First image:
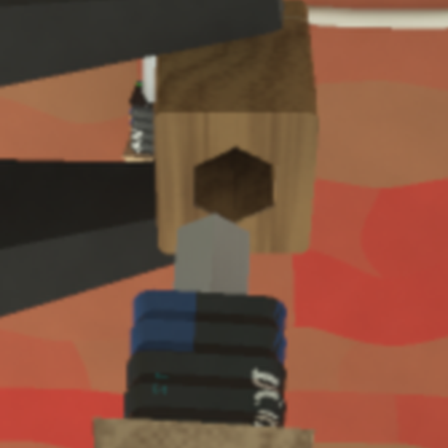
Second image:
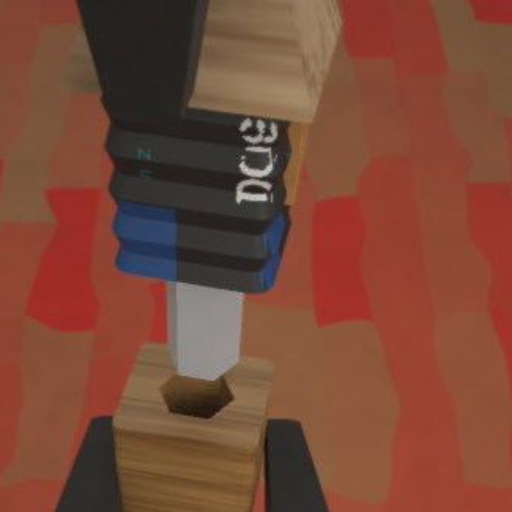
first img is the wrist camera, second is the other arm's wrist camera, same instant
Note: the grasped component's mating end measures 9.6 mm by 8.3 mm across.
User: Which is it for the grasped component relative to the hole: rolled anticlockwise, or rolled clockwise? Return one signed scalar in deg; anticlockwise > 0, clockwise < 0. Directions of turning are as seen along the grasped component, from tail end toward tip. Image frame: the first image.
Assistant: -2

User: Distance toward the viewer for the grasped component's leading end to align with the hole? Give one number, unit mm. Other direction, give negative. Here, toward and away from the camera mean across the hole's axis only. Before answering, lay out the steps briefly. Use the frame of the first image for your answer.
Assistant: The first image: tip at [213, 244], hole at [235, 186]
The second image: tip at [203, 357], hole at [196, 392]
Let g be the gap along the axis, d the offset away from the first image's camera, and s the offset to the right in the first image
s ≈ -2.8 mm
In the first image it looks 6.4 mm out along the axis: 0.61 g + 0.79 d + 0.01 s = 6.4
In the second image it looks 4.5 mm out along the axis: 0.73 g - 0.1 d + 0.67 s = 4.5
Solving: g = 8.9 mm, d = 1.3 mm
Answer: 1.3

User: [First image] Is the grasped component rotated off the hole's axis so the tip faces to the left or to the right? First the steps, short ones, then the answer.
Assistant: Tip at [213, 244]
30 mm back along its center line: [203, 439]
If it were straight, that would be at [216, 439]
The difference has a component of 13.2 px to the left
At about 9.74 px/mm, that's 13.2 / 9.74 = 1.4 mm
Its tail end leans asin(1.4 / 30) = 3° that way, so its tip points to the right
Answer: Right

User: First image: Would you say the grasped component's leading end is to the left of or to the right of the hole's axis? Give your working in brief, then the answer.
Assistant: Tip at [213, 244], hole at [235, 186]
Gap along the axis ≈ 8.9 mm
Pushed straight in, it lands at [212, 195]
Its miss has a component of 23.3 px to the left
Scale that way ≈ 8.33 px/mm
Offset = 23.3 / 8.33 = 2.8 mm
Answer: Left
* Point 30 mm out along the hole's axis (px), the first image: [241, 367]
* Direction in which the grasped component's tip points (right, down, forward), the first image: [0.02, -0.81, 0.59]
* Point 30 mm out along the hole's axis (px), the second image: [201, 196]
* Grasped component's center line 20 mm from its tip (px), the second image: [206, 224]
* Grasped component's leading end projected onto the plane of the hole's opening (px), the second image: [201, 406]

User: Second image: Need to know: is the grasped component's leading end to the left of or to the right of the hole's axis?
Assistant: Right

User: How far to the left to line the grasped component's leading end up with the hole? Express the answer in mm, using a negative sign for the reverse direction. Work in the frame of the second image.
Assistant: 0.8
